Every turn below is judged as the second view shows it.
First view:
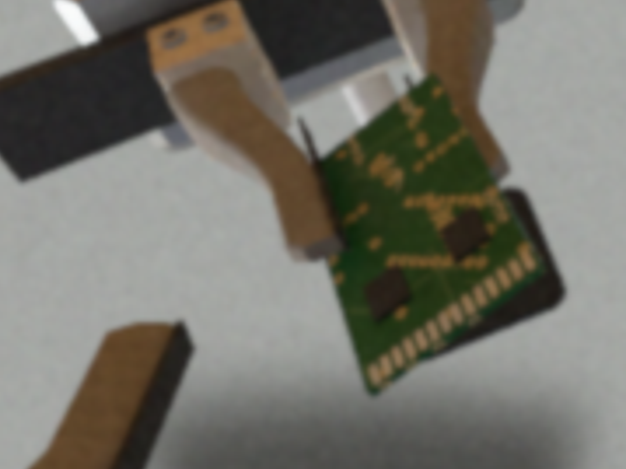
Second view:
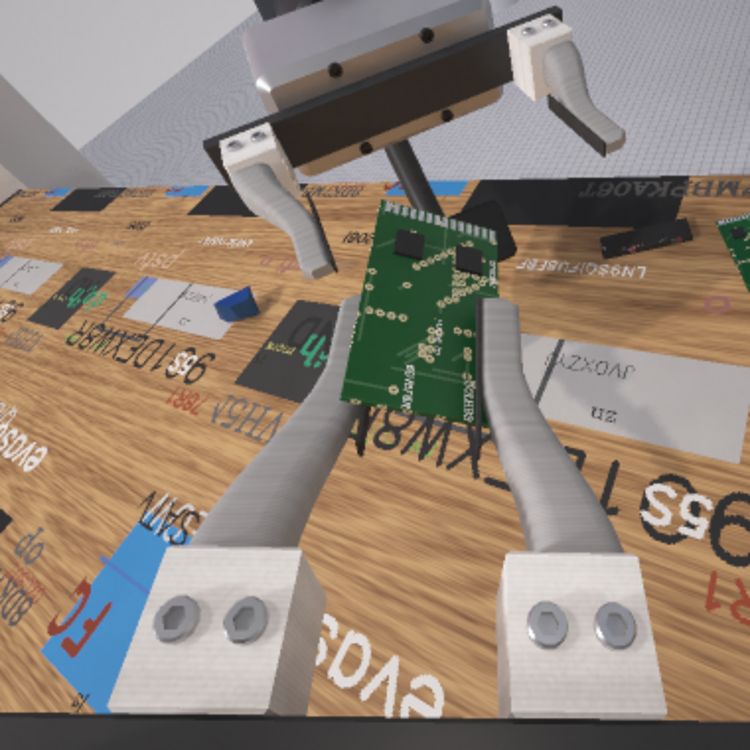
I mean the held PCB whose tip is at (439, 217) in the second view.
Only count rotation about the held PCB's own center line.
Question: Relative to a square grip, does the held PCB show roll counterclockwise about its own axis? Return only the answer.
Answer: no
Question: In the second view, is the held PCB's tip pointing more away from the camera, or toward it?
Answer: away
